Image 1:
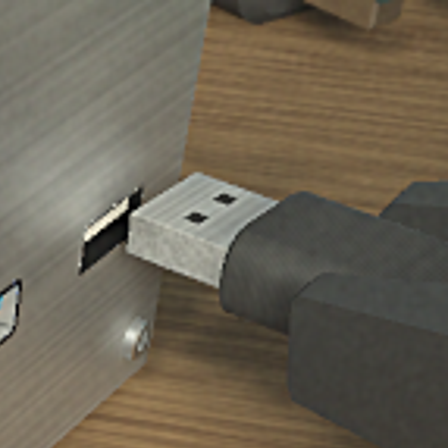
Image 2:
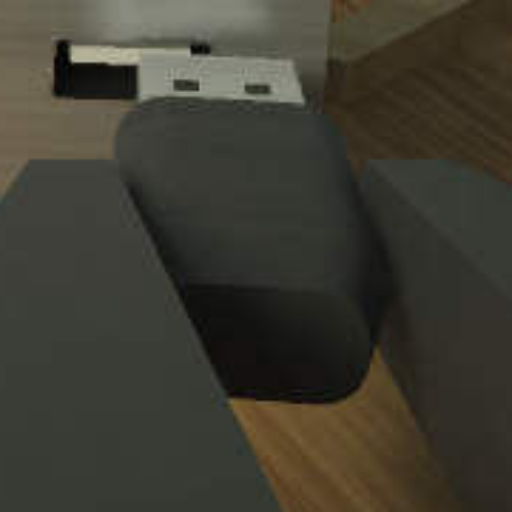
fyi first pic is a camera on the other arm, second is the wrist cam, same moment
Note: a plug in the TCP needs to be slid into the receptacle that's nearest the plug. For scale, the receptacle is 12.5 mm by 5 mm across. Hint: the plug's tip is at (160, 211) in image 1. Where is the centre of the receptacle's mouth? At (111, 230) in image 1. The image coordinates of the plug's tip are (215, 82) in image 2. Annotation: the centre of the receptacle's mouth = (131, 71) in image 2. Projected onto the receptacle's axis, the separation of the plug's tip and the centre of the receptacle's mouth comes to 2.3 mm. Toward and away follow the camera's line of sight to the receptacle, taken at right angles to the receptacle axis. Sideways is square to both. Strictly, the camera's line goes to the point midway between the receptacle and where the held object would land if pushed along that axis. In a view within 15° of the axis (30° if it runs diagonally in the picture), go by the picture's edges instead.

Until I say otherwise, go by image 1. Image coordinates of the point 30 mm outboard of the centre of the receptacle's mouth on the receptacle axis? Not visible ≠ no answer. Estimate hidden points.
(390, 322)
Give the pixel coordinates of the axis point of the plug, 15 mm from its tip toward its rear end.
(287, 259)
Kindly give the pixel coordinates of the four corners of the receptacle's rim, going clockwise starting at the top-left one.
(85, 230), (143, 185), (135, 230), (78, 276)
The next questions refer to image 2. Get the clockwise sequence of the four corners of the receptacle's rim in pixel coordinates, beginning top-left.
(55, 39), (211, 44), (207, 102), (52, 98)
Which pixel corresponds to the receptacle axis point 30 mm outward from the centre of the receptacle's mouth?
(204, 293)
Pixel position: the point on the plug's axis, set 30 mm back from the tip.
(253, 302)
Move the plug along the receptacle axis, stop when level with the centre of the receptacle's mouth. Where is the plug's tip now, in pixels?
(209, 68)
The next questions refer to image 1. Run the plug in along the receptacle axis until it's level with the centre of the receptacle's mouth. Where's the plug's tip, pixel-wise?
(140, 204)
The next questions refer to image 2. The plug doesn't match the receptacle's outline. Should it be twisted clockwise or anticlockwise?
clockwise
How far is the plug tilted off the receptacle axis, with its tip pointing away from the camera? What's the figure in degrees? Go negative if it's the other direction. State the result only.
3
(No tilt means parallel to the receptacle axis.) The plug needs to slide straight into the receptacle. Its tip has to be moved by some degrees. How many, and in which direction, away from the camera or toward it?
3 degrees, toward the camera.
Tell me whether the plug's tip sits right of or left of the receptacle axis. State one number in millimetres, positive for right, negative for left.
5.9
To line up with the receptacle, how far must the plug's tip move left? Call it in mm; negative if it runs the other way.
5.9
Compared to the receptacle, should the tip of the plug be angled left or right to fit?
Left.
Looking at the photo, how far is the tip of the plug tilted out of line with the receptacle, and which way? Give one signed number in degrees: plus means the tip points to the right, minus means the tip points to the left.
6°
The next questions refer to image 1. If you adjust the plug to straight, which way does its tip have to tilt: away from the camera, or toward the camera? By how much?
Toward the camera, 7 degrees
